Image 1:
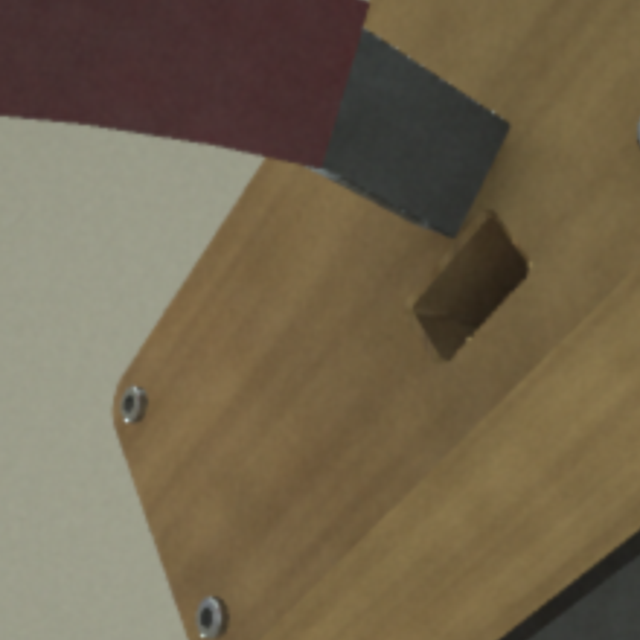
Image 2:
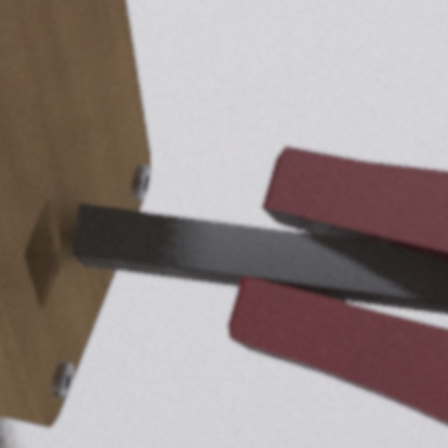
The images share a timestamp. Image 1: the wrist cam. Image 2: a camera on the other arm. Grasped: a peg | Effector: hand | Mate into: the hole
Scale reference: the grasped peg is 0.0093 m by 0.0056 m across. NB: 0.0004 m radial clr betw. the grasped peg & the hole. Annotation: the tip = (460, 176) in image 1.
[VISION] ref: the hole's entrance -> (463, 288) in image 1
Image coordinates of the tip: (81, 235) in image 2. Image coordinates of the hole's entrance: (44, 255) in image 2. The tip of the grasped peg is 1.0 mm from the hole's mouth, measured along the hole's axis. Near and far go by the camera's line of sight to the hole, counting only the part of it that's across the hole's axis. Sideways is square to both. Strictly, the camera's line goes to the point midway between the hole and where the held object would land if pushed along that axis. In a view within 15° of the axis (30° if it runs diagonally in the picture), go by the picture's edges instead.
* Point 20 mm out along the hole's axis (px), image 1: (265, 231)
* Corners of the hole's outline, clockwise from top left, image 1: (487, 211), (528, 268), (440, 363), (406, 307)
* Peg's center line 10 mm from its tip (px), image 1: (368, 121)
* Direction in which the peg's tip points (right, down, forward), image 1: [0.80, 0.23, 0.55]
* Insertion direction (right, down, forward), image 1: [0.80, 0.08, 0.59]
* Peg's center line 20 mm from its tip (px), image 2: (261, 259)
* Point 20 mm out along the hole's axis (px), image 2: (226, 295)
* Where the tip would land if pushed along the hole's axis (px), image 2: (73, 233)
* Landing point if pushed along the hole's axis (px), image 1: (468, 179)
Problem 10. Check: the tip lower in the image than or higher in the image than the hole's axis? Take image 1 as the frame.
Higher
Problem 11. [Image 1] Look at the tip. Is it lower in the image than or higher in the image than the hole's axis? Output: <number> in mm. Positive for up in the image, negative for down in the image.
7.9
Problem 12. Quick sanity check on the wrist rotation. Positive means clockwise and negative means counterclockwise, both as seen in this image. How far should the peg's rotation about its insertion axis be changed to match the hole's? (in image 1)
26°
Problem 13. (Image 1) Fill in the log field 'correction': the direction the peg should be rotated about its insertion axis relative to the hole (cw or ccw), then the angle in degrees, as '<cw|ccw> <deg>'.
cw 26
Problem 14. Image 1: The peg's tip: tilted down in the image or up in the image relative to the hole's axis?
Down
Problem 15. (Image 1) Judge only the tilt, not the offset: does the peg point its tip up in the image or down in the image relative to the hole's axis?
Down
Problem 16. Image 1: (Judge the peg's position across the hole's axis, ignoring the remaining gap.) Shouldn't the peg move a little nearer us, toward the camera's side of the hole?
Yes
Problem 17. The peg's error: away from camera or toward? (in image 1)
Away from the camera.
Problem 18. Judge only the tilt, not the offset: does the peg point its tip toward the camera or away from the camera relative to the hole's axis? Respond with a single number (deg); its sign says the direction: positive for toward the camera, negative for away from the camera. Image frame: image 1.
5
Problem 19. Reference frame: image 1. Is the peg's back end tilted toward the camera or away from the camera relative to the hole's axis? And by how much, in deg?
5° away
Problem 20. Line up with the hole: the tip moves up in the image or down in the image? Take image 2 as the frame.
Down
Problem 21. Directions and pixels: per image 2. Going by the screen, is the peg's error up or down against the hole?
The error is up on the screen.
